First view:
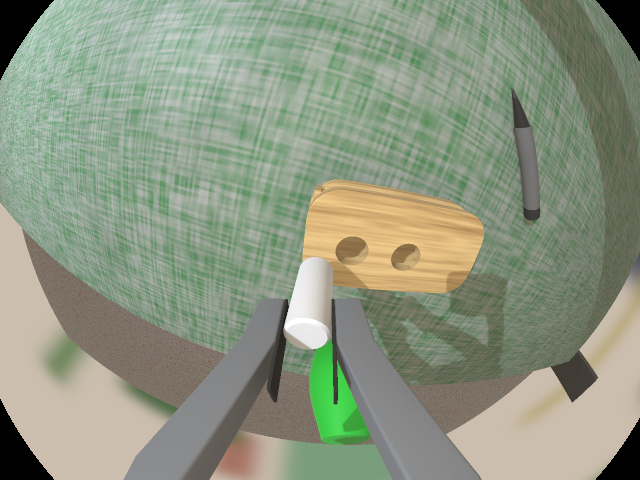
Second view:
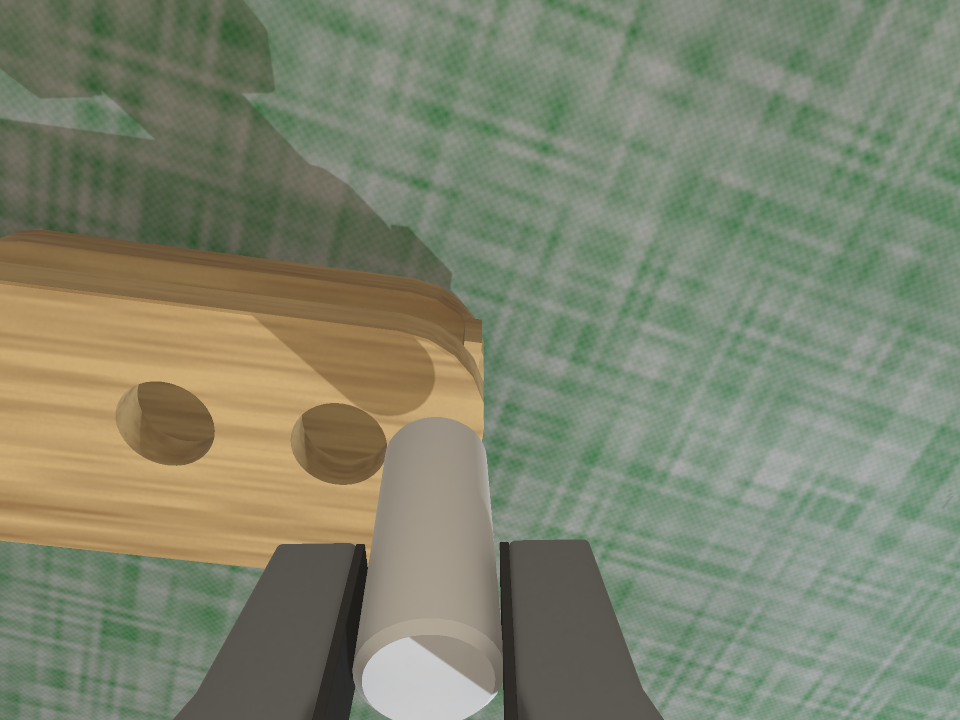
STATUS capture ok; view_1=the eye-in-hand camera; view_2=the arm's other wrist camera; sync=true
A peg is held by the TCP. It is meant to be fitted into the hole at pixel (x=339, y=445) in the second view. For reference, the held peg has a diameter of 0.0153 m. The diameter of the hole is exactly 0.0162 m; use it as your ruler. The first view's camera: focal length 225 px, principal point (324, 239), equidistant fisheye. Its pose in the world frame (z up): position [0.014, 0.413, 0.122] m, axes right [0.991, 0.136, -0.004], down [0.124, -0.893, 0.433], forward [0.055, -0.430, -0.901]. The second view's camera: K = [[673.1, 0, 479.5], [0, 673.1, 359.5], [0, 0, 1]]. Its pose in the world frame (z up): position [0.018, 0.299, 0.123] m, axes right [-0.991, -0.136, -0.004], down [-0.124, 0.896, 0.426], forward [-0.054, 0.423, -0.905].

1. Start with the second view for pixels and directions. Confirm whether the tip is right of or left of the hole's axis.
Right
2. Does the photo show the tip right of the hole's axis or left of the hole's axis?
Right
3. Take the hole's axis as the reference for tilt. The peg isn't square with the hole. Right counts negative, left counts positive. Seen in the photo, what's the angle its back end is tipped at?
-2.7°
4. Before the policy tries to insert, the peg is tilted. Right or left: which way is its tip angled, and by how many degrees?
Left, 2.7 degrees
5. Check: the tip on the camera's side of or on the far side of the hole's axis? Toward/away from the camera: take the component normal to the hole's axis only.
Camera's side
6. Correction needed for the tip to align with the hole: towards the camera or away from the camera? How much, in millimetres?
8.6 mm away
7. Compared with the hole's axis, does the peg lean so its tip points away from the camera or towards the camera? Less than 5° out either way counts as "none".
none
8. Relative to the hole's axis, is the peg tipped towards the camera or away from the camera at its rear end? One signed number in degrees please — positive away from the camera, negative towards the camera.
+0.1
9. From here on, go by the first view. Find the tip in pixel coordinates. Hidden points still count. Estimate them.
(316, 270)
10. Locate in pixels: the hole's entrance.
(352, 251)
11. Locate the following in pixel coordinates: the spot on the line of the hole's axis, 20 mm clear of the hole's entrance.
(356, 274)
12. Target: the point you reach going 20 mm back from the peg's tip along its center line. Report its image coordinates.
(312, 298)
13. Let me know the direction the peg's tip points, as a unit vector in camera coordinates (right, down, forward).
[0.05, -0.42, 0.91]
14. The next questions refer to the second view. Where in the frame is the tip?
(436, 456)
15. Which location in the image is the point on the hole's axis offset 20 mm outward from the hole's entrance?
(311, 521)
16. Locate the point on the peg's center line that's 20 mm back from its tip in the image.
(433, 547)
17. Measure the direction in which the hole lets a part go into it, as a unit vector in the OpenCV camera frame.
[0.00, -0.43, 0.90]
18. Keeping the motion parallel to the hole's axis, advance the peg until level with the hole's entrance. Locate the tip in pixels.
(439, 422)
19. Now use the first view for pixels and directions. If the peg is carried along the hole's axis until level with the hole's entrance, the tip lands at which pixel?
(317, 259)
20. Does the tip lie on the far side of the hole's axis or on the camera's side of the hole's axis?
Far side
